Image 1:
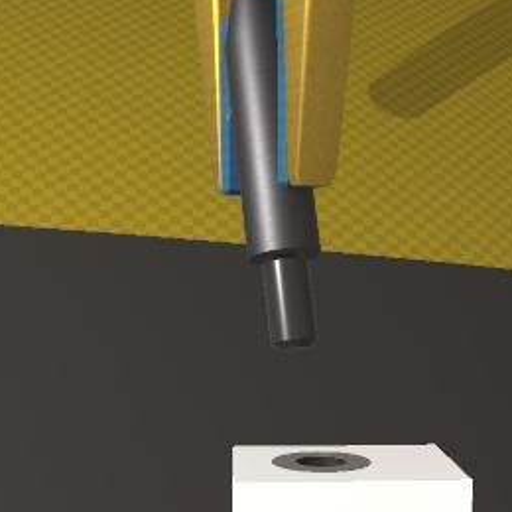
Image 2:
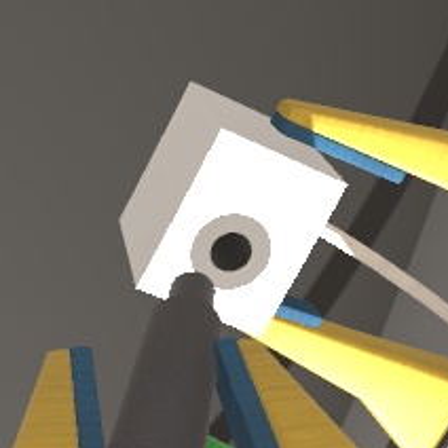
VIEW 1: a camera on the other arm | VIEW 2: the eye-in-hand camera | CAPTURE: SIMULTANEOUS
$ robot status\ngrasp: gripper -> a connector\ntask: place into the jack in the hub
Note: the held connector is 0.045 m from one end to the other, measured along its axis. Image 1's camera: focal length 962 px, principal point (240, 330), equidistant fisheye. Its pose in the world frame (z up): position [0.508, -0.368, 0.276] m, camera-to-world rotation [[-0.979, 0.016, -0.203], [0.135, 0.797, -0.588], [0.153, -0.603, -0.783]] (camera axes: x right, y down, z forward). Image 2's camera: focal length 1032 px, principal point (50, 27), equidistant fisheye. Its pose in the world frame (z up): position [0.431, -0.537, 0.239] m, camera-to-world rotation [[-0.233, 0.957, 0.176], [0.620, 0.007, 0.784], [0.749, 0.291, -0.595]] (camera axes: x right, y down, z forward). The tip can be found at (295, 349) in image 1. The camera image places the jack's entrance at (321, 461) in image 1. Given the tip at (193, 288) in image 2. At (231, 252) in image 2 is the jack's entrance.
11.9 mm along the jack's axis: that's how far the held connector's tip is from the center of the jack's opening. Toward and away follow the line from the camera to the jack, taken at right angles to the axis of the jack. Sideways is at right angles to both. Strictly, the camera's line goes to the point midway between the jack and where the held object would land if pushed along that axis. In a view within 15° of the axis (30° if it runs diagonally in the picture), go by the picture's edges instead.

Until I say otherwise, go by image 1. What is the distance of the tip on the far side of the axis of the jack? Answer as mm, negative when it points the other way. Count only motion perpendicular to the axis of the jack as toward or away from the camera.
6.3
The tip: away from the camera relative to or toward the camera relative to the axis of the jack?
Away
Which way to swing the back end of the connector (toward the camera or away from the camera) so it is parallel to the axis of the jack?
Toward
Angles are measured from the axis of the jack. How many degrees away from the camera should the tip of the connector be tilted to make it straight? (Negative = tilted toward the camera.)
12.3°
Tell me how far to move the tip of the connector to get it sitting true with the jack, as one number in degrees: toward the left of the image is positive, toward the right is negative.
6.8°
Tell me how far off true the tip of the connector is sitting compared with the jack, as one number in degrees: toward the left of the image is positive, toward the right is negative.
-6.8°
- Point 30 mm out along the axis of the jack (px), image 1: (322, 188)
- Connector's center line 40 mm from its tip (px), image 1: (257, 34)
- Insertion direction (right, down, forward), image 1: [0.00, 1.00, 0.07]
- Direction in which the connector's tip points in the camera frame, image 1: [0.10, 0.98, -0.15]
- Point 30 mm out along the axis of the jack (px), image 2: (283, 360)
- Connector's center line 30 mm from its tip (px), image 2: (164, 419)
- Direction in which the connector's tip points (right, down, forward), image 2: [0.22, -0.18, 0.96]
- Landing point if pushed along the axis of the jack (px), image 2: (179, 250)
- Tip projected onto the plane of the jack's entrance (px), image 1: (294, 450)
